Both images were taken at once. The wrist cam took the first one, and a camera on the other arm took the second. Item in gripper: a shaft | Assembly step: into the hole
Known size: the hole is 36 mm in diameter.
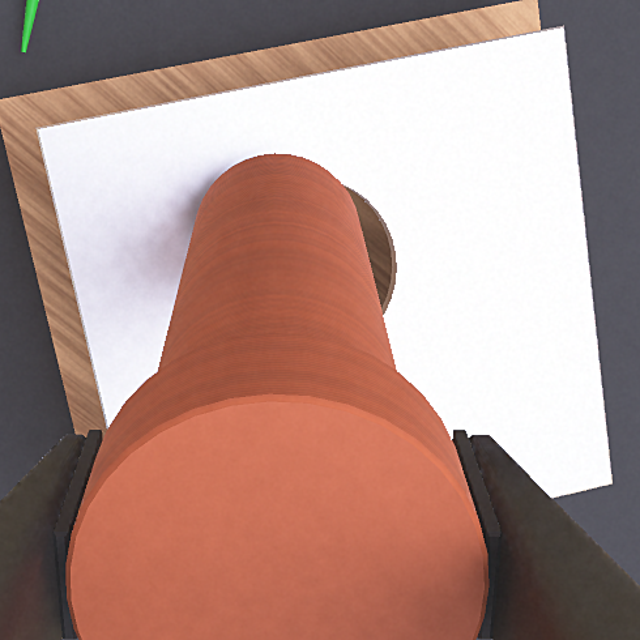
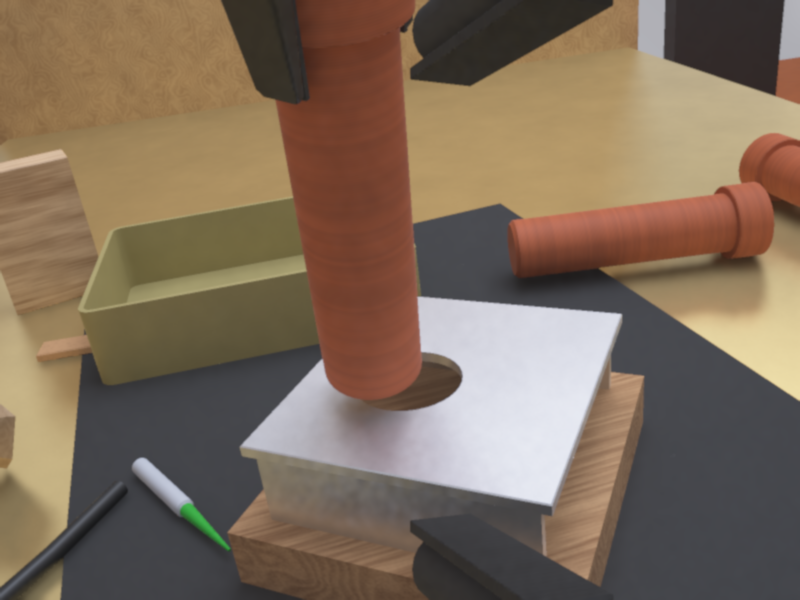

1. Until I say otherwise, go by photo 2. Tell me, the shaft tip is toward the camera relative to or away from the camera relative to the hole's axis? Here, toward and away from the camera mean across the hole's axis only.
Toward
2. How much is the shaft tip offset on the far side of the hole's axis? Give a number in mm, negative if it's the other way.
-1.3
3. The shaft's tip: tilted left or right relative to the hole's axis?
Left
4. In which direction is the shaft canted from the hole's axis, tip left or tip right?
Left
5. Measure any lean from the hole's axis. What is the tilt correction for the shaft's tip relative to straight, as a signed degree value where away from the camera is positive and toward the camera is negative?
-14°
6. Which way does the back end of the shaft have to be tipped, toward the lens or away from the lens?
Away from the lens
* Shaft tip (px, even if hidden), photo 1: (277, 235)
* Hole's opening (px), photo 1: (309, 271)
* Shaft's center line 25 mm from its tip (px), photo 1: (277, 271)
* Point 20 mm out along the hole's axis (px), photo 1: (331, 281)
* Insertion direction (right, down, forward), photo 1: [-0.18, -0.27, 0.95]
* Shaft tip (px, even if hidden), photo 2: (373, 367)
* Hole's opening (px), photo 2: (408, 379)
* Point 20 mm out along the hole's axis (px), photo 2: (401, 326)
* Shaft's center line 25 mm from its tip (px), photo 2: (366, 310)
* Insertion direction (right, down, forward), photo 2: [0.12, 0.89, 0.44]
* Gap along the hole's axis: 7.3 mm
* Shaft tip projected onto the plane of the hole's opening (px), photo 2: (376, 386)
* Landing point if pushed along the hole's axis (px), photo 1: (270, 233)
